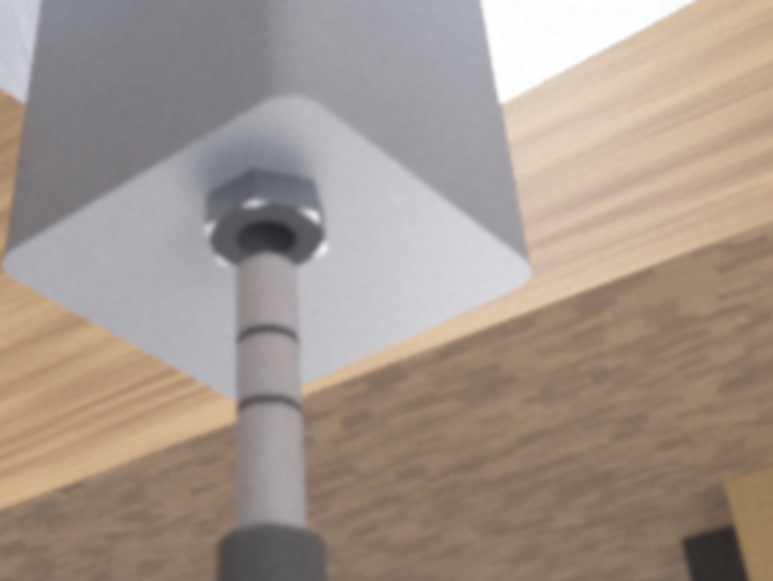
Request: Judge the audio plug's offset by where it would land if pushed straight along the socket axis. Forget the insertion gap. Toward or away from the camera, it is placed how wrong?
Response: Too much toward the camera
